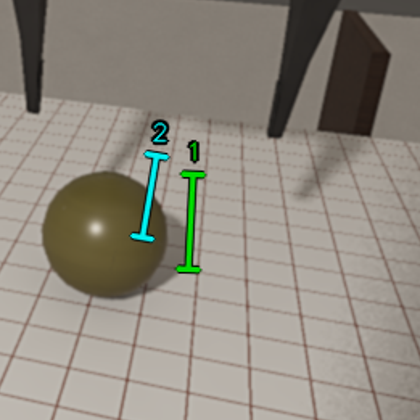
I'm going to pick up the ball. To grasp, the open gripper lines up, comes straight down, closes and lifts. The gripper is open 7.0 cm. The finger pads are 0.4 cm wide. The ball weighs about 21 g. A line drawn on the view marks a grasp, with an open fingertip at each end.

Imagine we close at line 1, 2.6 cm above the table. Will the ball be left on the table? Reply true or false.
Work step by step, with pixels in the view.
Open fingertips: [188, 269] and [193, 174]
Way in: clear.
Between the pads: nothing. They close 0.5 cm to the side of it.
Answer: true
